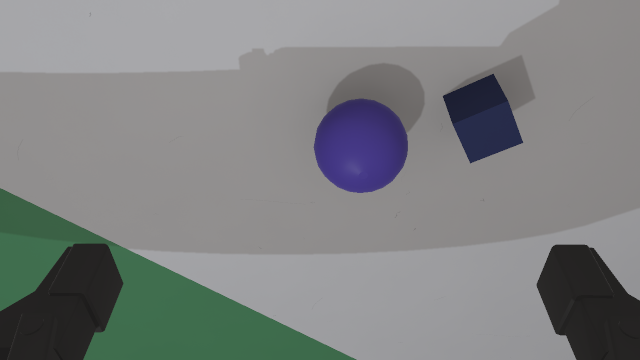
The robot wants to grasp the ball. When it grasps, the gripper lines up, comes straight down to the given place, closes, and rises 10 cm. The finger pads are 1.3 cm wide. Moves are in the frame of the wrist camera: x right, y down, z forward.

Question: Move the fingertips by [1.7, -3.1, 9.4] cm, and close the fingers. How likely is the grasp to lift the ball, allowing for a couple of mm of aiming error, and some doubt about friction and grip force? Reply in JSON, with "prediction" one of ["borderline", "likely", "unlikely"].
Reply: {"prediction": "borderline"}

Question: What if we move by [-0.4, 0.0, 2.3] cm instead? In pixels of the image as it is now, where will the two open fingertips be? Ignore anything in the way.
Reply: [134, 250] and [492, 251]

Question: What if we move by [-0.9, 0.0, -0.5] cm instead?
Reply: [73, 267] and [515, 268]

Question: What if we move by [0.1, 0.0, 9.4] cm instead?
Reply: [206, 227] and [447, 228]

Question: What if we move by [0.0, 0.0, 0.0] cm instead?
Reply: [117, 264] and [543, 265]

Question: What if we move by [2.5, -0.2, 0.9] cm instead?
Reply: [223, 249] and [621, 250]

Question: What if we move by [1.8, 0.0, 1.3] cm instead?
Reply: [201, 255] and [586, 257]

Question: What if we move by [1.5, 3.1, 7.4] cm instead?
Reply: [230, 312] and [496, 313]
